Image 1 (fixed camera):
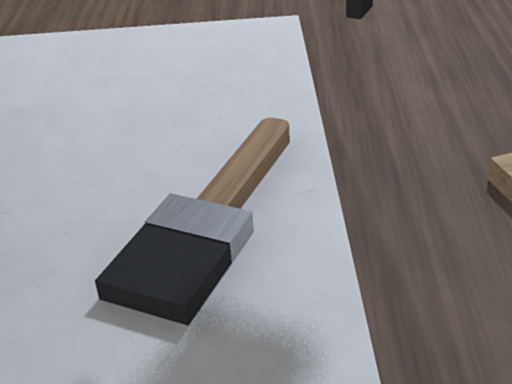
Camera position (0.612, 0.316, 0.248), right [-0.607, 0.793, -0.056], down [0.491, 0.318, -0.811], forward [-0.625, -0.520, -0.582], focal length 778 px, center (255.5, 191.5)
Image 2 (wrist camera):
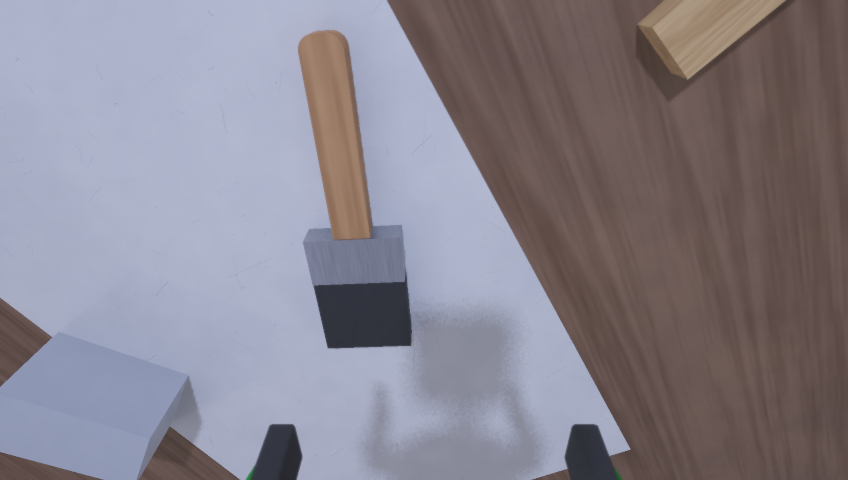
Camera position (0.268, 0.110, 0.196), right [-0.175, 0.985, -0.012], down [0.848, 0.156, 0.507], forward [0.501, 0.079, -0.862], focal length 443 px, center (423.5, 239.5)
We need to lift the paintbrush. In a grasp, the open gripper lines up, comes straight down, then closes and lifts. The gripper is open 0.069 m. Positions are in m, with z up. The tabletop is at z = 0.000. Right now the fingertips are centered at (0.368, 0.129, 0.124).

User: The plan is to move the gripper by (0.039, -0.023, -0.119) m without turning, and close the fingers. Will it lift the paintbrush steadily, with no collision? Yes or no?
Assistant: Yes

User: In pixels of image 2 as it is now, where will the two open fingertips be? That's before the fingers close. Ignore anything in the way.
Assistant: (310, 279) and (441, 279)

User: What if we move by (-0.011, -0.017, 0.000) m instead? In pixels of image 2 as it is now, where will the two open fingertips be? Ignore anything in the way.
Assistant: (232, 403) and (517, 403)

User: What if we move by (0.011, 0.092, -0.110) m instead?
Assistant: (538, 280) and (677, 279)

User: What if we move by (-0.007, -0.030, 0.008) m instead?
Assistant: (159, 437) and (460, 437)
